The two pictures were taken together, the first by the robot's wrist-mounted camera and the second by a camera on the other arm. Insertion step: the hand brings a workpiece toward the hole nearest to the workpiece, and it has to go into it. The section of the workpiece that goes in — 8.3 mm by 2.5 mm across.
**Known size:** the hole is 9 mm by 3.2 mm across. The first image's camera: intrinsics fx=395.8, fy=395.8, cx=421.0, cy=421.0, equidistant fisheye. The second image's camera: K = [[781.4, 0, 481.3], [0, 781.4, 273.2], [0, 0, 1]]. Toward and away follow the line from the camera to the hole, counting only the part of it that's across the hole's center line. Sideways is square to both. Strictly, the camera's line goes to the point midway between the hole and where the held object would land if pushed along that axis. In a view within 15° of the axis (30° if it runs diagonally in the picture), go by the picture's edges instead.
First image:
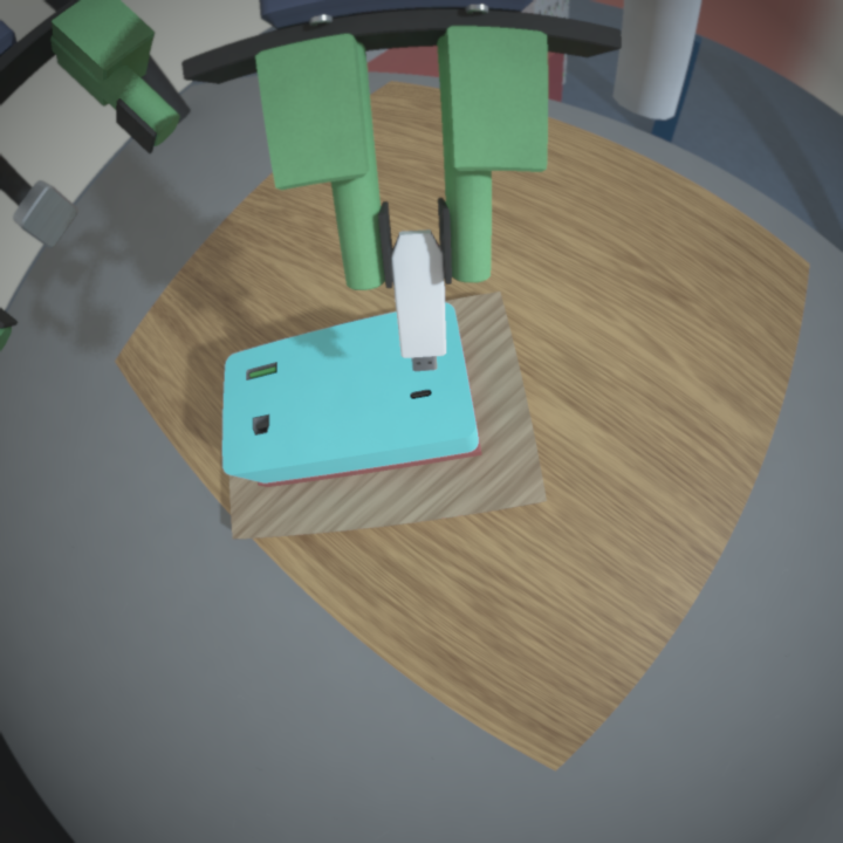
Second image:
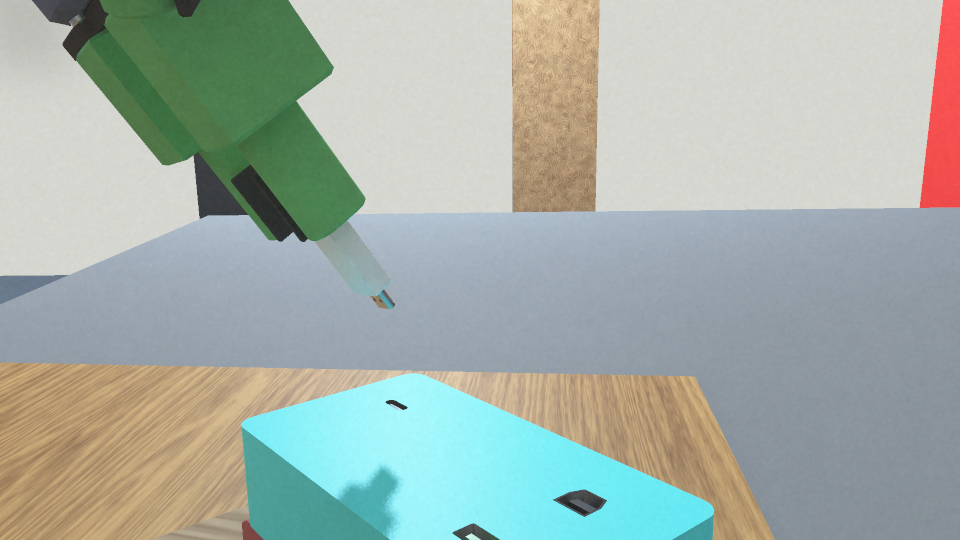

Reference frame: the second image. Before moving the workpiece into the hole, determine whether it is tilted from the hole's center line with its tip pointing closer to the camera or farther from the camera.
farther
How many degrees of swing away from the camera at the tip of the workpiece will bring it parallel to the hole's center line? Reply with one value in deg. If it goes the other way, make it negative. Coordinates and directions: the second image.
-10
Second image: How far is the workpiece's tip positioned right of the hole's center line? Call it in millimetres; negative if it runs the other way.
-1.5
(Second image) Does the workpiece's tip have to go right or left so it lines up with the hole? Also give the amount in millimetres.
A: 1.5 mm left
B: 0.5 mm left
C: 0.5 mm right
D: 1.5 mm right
D
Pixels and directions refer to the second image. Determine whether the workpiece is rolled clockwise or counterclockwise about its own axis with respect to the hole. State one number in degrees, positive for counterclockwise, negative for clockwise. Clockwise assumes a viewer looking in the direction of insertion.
-2
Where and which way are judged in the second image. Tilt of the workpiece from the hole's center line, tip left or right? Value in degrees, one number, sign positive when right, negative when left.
32
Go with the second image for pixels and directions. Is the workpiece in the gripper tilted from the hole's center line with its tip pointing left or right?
right
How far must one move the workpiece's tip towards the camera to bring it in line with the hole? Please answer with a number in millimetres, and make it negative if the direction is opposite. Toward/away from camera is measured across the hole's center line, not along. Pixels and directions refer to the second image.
6.2
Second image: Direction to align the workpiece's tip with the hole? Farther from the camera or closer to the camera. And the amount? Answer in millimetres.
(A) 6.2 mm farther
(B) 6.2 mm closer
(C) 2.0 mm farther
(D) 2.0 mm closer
B
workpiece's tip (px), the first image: (424, 369)
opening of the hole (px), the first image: (420, 394)
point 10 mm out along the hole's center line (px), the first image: (416, 385)
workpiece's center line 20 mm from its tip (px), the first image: (420, 314)
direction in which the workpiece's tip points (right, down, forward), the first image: [0.06, 0.74, 0.67]
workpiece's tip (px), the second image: (387, 306)
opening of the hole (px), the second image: (396, 404)
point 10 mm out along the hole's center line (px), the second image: (395, 371)
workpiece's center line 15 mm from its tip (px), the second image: (357, 266)
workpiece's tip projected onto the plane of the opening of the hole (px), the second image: (391, 397)
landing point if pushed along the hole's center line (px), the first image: (436, 396)
